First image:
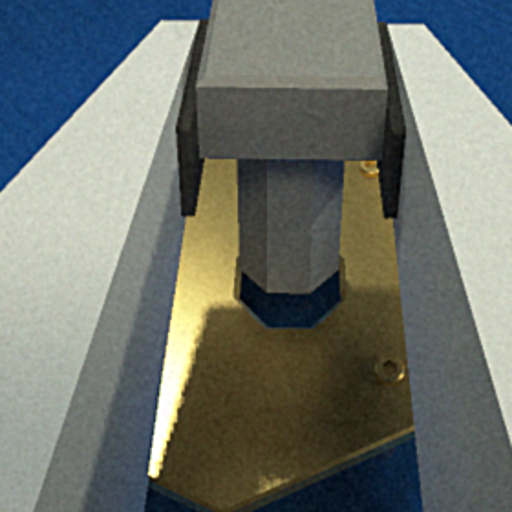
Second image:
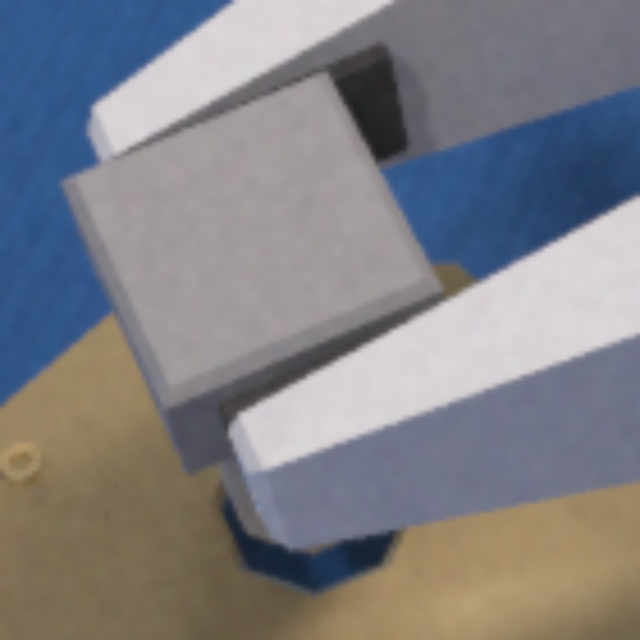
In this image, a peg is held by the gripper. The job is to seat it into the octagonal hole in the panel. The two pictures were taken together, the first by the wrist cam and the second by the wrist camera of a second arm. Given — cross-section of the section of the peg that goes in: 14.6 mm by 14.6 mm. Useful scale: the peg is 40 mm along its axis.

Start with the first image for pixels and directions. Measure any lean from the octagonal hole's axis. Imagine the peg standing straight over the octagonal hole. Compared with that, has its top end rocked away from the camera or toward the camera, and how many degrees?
Away from the camera, 4 degrees.
